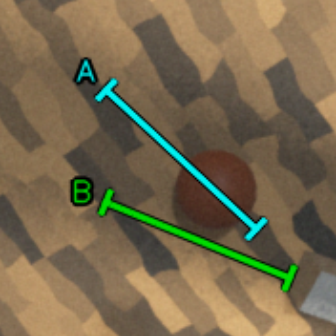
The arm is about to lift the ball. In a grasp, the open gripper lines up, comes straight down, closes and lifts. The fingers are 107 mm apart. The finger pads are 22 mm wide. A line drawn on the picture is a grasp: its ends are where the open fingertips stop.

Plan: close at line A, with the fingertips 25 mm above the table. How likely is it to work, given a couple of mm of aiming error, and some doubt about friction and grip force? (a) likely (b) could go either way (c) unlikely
a
